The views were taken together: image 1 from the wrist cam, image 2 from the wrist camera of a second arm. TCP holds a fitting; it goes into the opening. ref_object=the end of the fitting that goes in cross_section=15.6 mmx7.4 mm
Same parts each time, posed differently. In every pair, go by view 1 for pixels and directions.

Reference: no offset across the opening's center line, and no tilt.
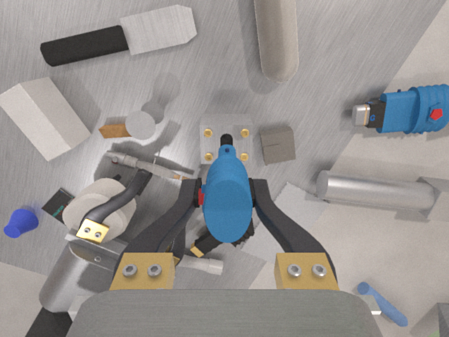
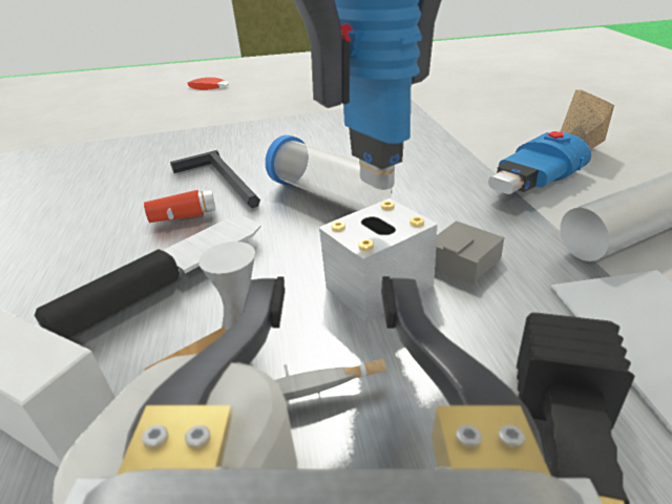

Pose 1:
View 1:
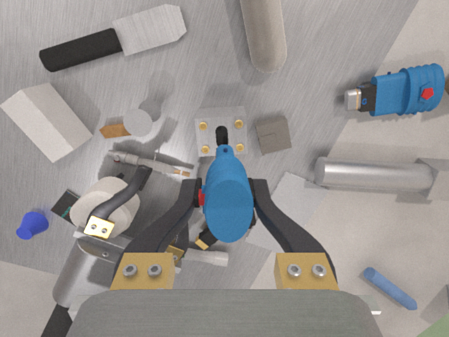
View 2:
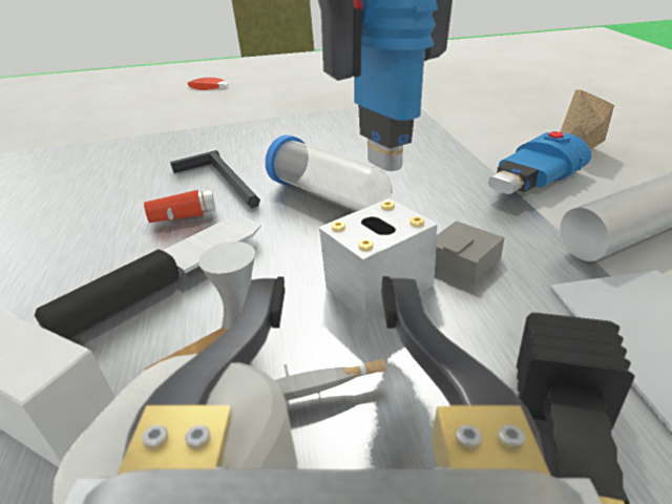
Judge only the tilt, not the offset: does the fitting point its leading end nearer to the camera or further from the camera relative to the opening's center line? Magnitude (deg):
0°
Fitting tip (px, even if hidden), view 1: [223, 155]
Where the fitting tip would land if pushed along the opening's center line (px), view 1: [223, 141]

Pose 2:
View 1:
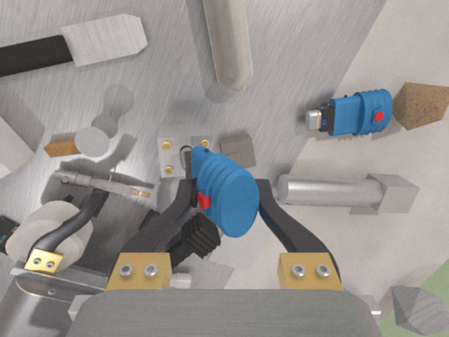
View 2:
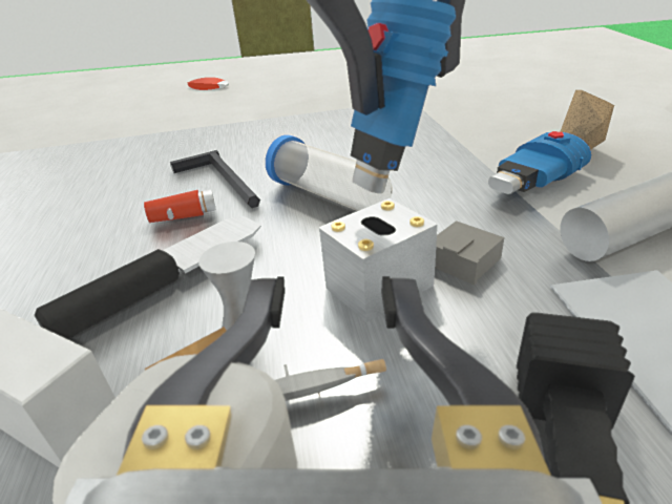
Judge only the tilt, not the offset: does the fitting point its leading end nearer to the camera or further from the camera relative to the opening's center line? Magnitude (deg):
Nearer, 1°
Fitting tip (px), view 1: [186, 158]
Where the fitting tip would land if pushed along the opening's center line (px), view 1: [185, 150]

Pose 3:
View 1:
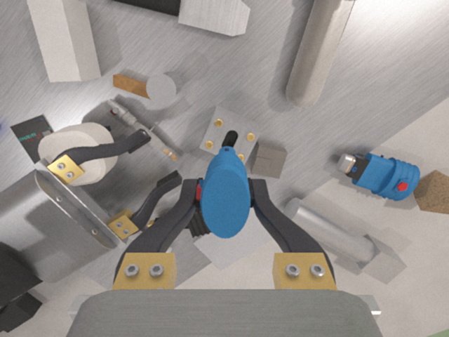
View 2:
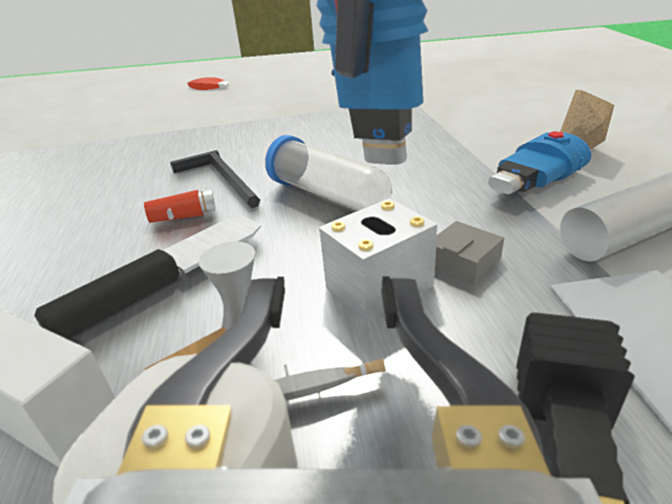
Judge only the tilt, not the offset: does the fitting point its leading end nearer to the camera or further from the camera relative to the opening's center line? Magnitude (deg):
Further, 5°
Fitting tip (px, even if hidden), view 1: [227, 161]
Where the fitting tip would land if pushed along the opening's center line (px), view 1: [227, 146]

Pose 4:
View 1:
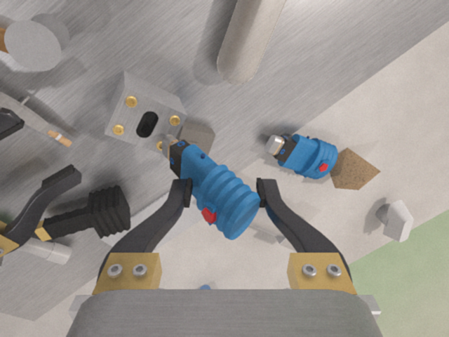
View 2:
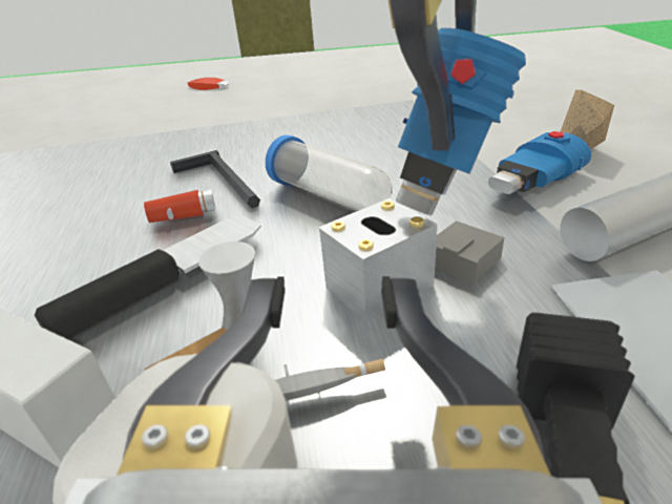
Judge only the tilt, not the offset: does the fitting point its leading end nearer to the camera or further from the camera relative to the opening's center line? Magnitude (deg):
Nearer, 18°
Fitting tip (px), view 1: [167, 144]
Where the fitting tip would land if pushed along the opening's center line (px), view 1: [166, 140]

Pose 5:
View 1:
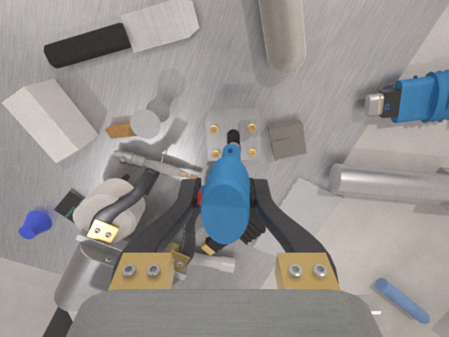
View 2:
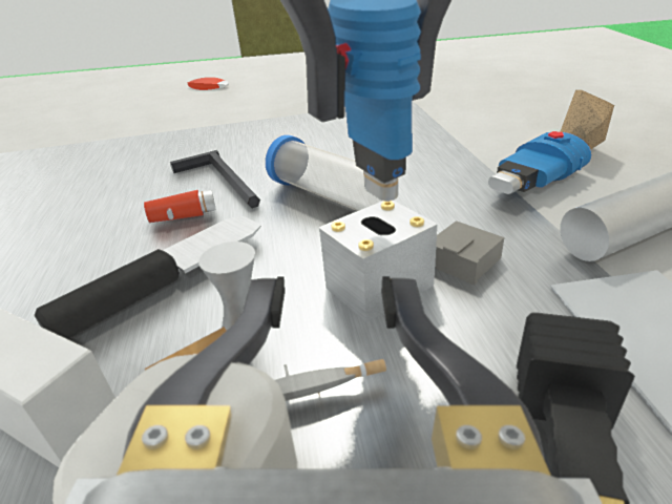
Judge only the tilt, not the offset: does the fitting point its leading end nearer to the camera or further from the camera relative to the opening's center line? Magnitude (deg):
Nearer, 2°
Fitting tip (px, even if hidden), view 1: [233, 153]
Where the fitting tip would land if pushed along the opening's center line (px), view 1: [233, 144]
